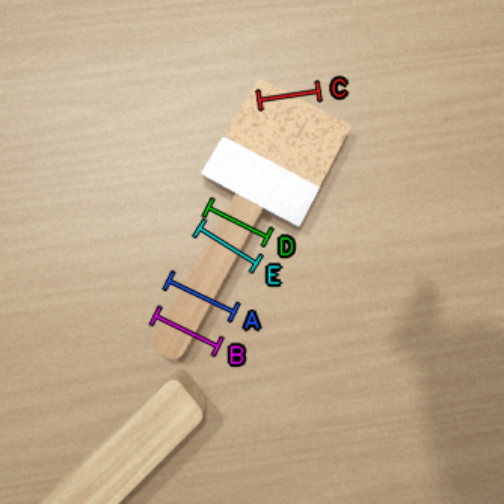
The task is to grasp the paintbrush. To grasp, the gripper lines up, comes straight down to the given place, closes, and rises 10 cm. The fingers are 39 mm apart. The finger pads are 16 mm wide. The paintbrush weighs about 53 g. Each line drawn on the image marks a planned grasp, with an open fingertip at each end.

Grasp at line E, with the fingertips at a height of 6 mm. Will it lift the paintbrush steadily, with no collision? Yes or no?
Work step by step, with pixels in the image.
Open fingertips: (199, 228) and (256, 263)
Way in: clear.
The fingers overlap it by 6 mm from their tips.
Width at the pads: 18 mm
Once gripped, the pads press on it head-on.
Weight: about 53 g
Center of mass: (256, 189), 37 mm horizontally from the middle of where it's gripped
The pads can hold that.
Answer: Yes
